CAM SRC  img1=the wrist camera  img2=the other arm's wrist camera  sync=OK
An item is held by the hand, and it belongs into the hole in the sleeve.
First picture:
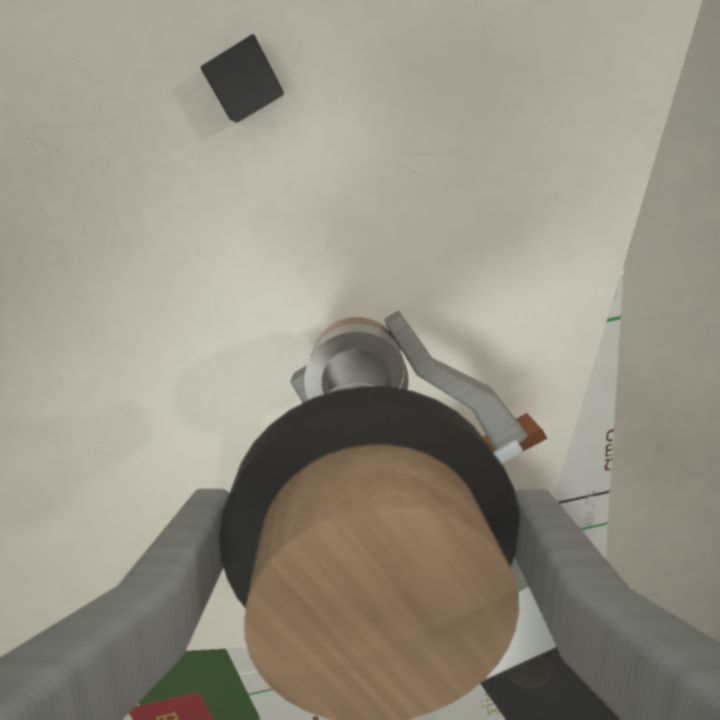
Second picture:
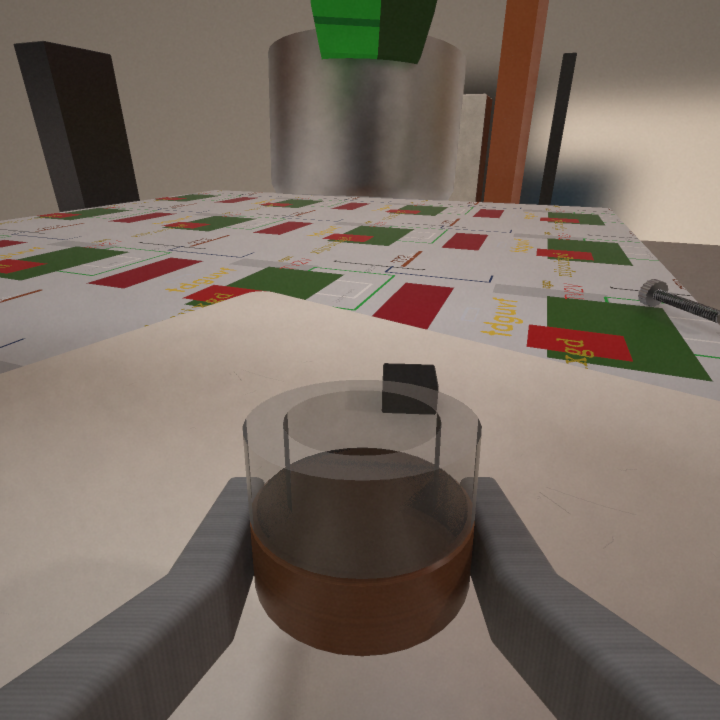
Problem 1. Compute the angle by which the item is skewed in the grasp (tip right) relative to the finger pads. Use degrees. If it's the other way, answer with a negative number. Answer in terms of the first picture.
-5
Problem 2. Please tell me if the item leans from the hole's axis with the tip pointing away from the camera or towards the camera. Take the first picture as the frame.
Towards
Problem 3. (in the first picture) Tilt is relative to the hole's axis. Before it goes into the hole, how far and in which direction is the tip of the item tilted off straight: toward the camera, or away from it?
2° toward the camera
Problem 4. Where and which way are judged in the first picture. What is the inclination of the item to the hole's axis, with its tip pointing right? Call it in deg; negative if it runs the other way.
-4
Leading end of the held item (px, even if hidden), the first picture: (356, 421)
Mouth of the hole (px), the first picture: (356, 382)
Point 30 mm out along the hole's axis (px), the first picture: (356, 413)
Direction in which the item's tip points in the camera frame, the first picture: [-0.07, -0.30, 0.95]
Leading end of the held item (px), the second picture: (362, 197)
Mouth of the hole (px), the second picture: (362, 417)
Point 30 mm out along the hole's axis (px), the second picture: (362, 238)
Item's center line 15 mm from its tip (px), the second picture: (366, 83)
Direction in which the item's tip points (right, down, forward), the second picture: [-0.04, 0.94, 0.33]
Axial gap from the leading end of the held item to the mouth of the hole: 36.1 mm
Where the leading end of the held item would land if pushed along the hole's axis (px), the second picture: (362, 417)
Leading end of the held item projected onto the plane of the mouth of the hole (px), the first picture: (356, 382)
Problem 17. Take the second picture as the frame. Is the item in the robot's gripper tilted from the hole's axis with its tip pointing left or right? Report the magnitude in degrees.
2 deg left
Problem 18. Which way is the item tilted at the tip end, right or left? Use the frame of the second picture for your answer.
Left
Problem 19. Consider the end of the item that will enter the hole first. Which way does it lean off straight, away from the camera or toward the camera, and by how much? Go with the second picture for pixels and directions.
Away from the camera, 3°
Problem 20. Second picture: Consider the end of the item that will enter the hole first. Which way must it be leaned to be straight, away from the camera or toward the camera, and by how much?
Toward the camera, 3°
